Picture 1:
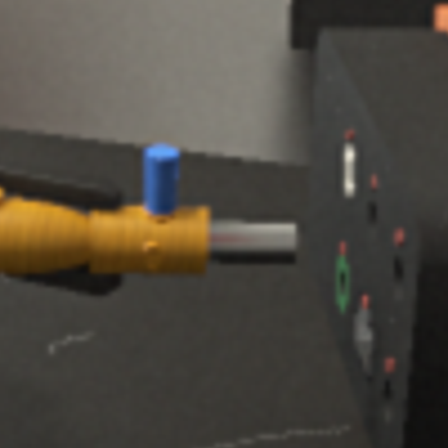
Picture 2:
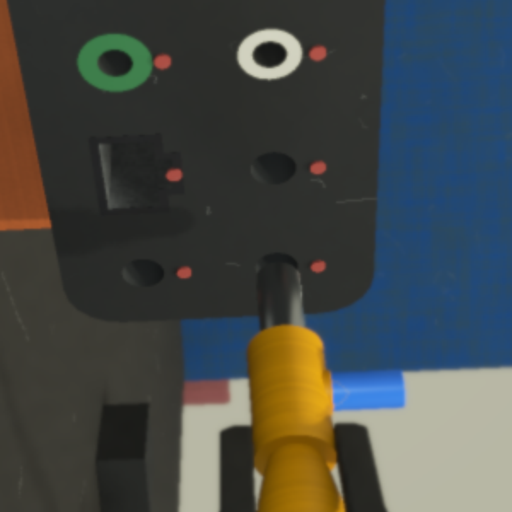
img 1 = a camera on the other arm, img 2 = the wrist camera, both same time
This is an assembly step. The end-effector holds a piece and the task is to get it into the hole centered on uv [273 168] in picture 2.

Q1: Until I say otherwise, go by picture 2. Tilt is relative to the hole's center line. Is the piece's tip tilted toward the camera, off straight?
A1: No.

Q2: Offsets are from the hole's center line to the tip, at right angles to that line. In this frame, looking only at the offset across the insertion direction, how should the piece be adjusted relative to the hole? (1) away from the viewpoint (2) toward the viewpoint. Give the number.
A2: 2

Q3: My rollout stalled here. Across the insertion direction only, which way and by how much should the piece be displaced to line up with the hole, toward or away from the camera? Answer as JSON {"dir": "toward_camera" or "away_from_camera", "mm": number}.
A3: {"dir": "toward_camera", "mm": 7.3}
